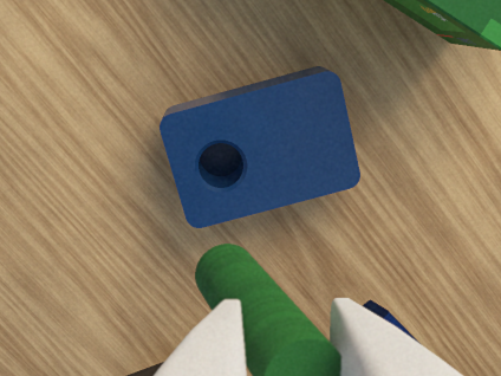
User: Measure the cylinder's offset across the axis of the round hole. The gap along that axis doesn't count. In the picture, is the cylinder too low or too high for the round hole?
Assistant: It's too low in the picture.
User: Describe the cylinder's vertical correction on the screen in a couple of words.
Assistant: Move it up
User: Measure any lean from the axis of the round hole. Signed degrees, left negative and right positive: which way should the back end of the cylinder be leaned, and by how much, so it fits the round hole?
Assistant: -13°
